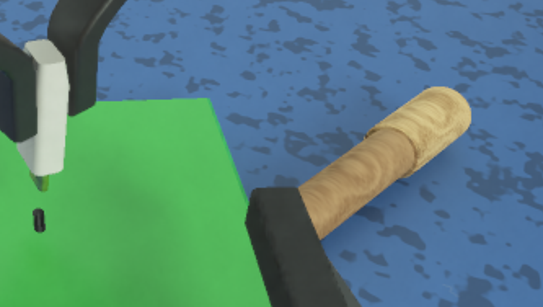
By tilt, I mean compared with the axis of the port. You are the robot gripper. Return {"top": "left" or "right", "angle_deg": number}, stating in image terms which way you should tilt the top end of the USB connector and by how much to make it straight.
{"top": "left", "angle_deg": 2}

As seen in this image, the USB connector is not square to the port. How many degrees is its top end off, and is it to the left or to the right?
2 degrees, to the right

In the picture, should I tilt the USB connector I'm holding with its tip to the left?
No

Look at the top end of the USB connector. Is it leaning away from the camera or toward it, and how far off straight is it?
Away from the camera, 3 degrees

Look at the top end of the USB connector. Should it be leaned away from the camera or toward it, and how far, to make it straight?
Toward the camera, 3 degrees

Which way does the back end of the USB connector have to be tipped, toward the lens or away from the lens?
Toward the lens

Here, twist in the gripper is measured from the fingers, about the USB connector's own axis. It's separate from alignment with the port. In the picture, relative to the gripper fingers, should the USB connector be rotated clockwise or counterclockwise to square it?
It should be rotated counterclockwise.

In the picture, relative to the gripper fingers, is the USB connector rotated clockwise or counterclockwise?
It's rotated clockwise.

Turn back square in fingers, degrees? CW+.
-15°

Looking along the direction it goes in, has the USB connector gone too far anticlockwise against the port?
Yes

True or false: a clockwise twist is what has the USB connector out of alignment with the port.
False

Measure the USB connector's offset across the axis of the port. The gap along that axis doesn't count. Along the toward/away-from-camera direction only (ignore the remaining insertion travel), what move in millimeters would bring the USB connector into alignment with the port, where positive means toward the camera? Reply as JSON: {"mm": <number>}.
{"mm": 1.4}

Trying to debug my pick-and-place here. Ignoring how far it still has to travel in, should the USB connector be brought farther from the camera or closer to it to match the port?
Closer
